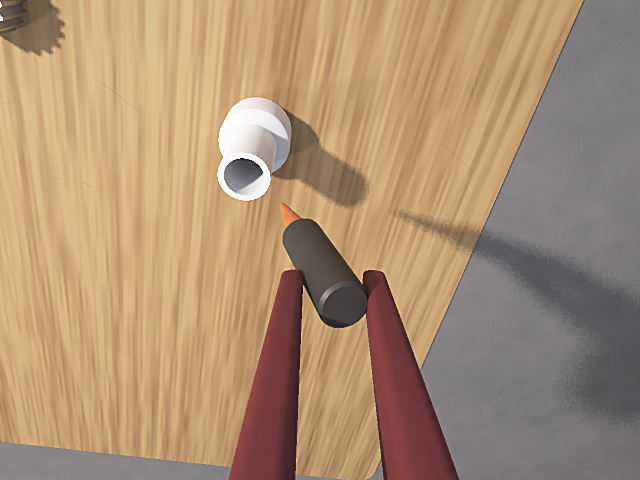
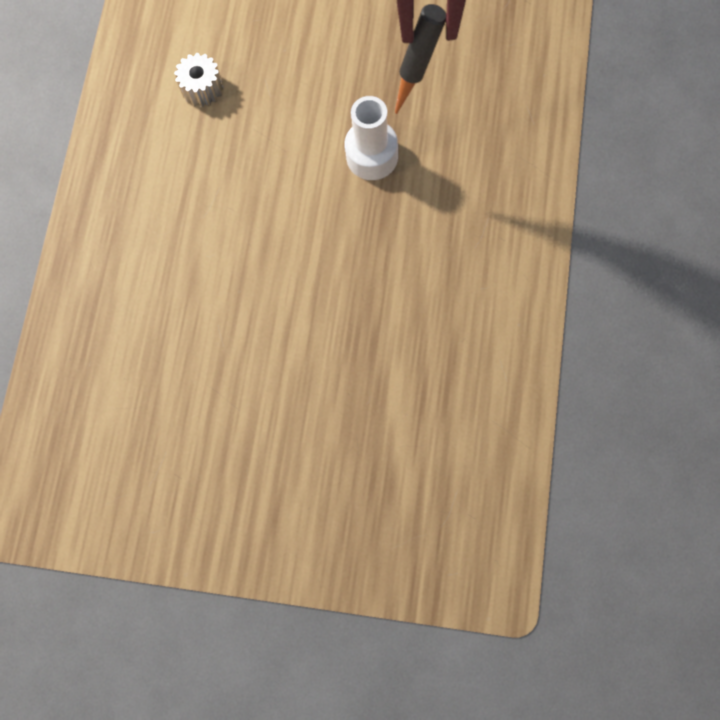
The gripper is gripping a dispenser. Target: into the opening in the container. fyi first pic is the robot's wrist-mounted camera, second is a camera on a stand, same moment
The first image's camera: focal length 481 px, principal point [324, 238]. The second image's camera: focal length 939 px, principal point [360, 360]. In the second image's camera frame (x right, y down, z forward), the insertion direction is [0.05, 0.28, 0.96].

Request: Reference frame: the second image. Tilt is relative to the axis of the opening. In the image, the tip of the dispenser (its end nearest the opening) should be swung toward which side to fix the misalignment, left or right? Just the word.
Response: right
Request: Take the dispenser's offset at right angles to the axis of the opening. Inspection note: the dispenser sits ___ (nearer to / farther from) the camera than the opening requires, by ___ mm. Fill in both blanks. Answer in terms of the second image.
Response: Nearer to, 7.7 mm
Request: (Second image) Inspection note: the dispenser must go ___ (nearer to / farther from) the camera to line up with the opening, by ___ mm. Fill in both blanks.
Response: Farther from, 7.7 mm
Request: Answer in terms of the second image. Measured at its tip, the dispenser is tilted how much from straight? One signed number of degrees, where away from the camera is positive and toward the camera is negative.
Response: -8.4°
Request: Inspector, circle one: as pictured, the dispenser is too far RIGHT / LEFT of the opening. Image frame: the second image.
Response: Right
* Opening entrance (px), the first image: [244, 177]
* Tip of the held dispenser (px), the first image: [282, 204]
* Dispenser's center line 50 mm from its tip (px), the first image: [312, 253]
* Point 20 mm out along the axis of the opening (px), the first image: [237, 198]
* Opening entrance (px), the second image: [369, 112]
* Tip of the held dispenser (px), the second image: [396, 112]
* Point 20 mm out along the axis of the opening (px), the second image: [367, 95]
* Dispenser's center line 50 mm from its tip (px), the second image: [417, 57]
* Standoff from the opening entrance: 10.5 mm
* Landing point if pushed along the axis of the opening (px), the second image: [396, 121]
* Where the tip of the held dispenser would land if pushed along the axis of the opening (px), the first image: [283, 193]
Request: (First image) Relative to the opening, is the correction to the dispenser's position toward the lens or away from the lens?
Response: Toward the lens
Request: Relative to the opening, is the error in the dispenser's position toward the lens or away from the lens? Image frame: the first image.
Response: Away from the lens
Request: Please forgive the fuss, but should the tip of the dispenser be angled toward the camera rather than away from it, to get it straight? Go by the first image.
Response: Yes
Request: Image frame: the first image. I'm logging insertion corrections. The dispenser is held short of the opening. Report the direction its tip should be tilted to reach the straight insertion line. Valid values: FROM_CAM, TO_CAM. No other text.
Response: TO_CAM
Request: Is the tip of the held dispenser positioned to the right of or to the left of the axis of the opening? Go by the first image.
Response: Right
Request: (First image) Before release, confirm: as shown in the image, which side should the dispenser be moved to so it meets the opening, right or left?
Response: Left
